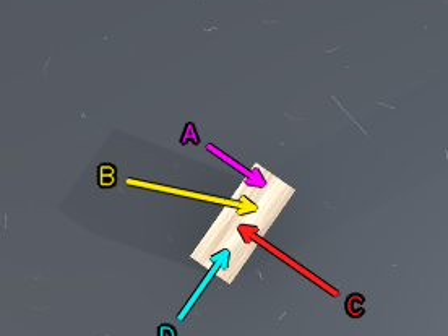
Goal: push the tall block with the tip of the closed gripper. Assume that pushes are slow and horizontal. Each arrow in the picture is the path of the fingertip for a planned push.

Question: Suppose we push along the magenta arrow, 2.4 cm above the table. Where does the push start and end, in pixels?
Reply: From [208, 146] to [262, 183]

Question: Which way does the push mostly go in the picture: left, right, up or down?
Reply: right

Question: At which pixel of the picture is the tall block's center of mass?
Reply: [241, 227]

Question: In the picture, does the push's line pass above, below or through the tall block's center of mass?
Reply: Above it

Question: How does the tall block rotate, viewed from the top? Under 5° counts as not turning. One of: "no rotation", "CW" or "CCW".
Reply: CW
